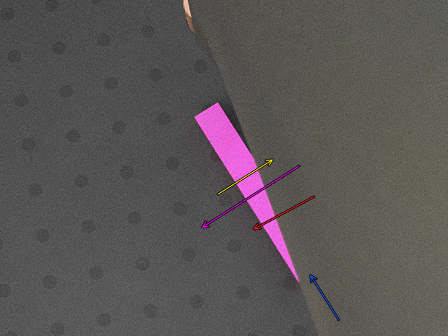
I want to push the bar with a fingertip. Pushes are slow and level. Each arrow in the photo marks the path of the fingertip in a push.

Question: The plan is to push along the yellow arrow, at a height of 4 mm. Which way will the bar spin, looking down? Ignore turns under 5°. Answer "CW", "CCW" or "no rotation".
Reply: CW

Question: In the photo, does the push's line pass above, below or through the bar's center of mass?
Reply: Above it

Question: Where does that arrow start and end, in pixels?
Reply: From (217, 194) to (272, 159)
